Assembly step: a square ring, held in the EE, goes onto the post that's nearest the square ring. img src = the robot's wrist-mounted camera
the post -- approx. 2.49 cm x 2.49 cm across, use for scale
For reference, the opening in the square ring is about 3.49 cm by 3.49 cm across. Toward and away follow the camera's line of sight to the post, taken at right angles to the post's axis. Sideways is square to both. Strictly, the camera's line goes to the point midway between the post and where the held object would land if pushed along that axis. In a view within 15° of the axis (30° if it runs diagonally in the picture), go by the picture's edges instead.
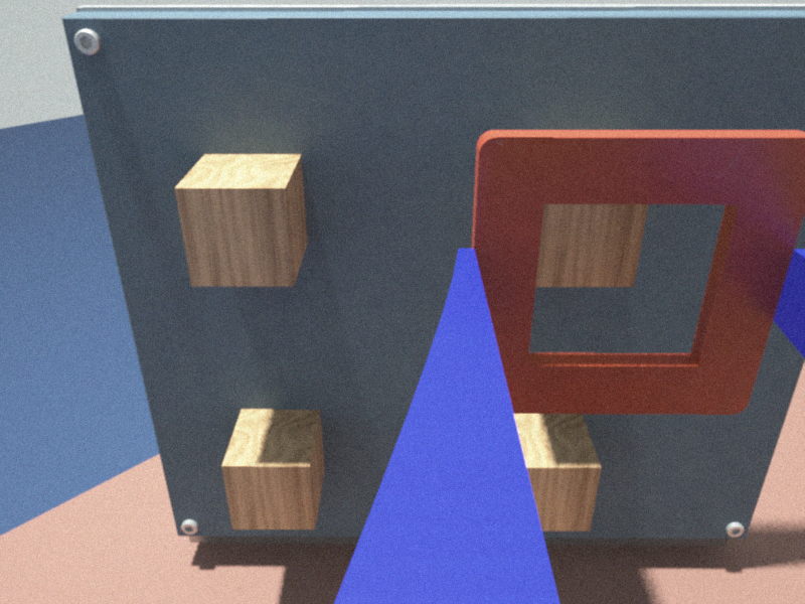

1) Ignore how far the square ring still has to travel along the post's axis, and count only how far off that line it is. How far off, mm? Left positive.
-1.5 mm
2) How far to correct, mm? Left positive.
1.5 mm
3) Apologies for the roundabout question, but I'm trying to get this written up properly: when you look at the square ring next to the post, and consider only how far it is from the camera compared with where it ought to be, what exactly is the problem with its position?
It's too close to the camera
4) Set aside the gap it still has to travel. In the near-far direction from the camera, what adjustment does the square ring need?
Move it farther from the camera.
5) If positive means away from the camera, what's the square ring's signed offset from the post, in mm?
-2.2 mm
